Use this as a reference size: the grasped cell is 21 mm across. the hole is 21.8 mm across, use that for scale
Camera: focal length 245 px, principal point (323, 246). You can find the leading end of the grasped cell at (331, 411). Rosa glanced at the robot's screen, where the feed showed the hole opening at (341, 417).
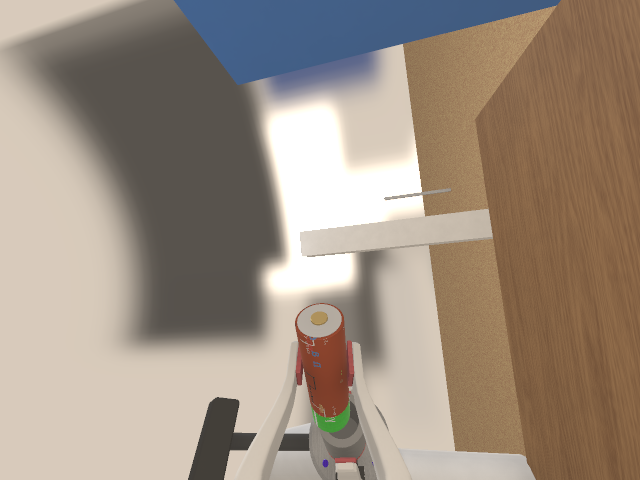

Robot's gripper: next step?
Tilt the grasped cell's rear end 3° left and 9° towards the camera, pivoting on its tip. Move the grasped cell 5 mm right and 2 mm away from the camera. Then slide it straight in.
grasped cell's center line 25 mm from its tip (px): (327, 384)
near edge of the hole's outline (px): (346, 438)
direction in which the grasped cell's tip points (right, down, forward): [0.09, 0.88, 0.47]
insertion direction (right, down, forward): [0.11, 0.79, 0.61]
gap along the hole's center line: 19 mm
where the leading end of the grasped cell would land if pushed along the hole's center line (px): (334, 423)
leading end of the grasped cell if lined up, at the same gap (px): (338, 405)
